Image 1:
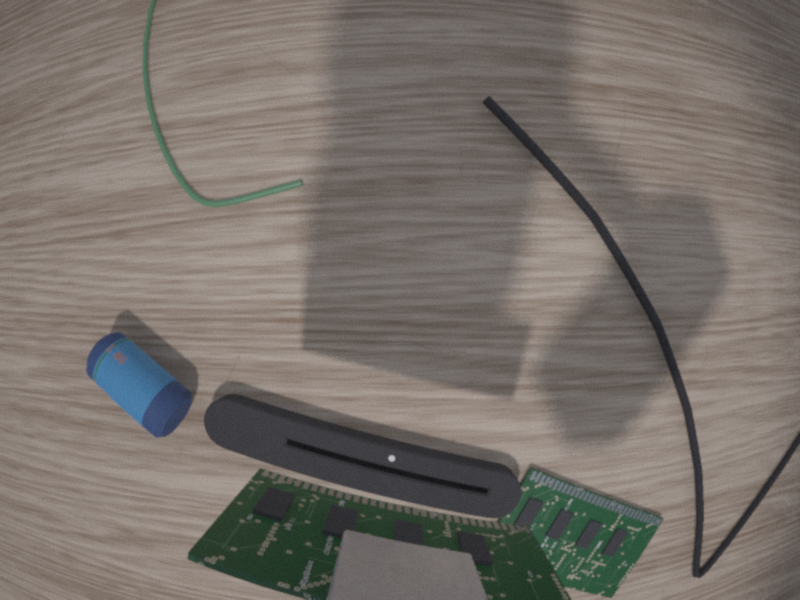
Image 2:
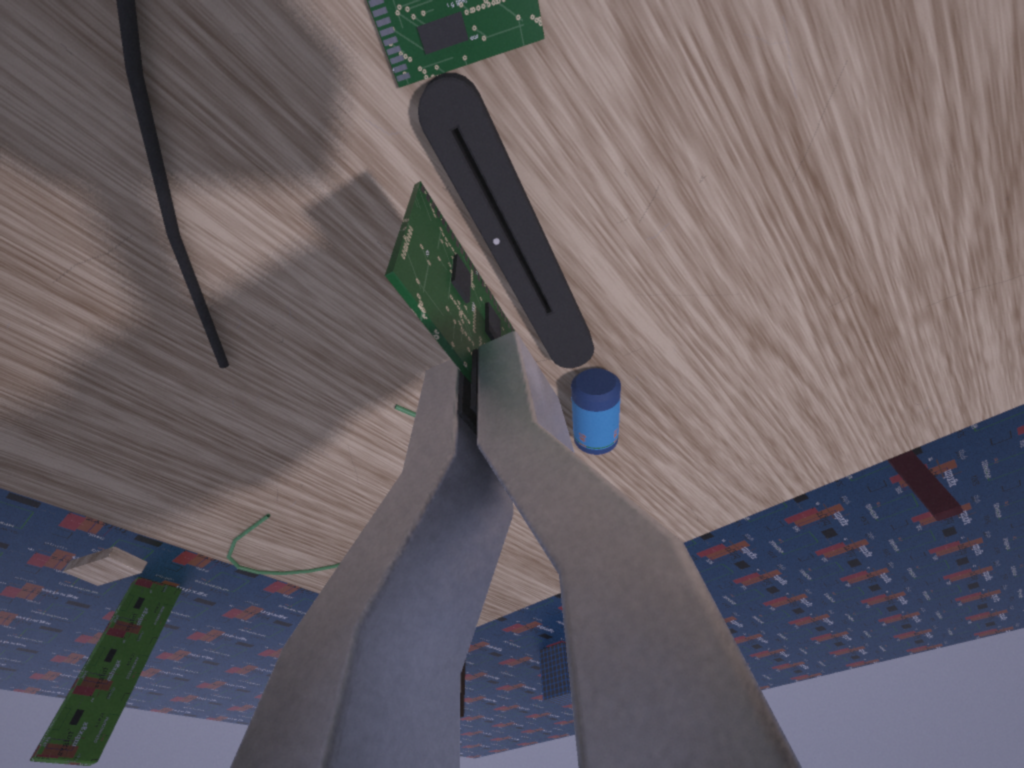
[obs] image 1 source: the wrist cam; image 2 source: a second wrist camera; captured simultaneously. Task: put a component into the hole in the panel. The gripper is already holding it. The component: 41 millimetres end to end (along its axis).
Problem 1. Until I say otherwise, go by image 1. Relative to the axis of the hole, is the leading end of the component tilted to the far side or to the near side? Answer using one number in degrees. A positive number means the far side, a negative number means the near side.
0.0

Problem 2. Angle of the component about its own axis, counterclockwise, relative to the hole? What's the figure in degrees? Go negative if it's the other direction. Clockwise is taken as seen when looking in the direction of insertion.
1.1

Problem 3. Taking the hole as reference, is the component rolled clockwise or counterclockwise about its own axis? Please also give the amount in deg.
Counterclockwise, 1.1 degrees

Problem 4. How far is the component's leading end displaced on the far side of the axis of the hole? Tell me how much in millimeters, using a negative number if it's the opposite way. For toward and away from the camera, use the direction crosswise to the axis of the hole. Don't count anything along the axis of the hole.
-5

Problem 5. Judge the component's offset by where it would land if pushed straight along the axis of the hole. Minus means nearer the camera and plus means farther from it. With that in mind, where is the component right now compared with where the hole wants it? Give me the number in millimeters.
-5 mm

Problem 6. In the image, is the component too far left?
No

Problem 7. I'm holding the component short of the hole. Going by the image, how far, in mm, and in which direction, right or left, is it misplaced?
3 mm, right
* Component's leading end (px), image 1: [396, 506]
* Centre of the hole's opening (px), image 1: [388, 470]
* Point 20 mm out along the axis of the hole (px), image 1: [386, 496]
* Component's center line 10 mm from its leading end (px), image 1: [396, 526]
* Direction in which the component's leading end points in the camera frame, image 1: [0.00, 0.01, 1.00]
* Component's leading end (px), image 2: [492, 299]
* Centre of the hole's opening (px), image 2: [508, 234]
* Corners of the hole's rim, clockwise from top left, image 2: [452, 134], [458, 131], [551, 310], [546, 313]
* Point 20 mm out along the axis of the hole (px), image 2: [511, 264]
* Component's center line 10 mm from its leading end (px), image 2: [492, 320]
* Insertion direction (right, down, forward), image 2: [-0.05, -0.67, 0.74]
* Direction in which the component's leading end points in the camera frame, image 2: [-0.05, -0.67, 0.74]
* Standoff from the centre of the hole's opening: 37 mm
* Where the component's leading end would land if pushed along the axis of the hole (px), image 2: [490, 238]
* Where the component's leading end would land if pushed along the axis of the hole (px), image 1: [397, 455]

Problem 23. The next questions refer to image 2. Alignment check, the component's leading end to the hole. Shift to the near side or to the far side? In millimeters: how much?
Near side, 1 mm

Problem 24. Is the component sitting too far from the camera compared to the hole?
Yes
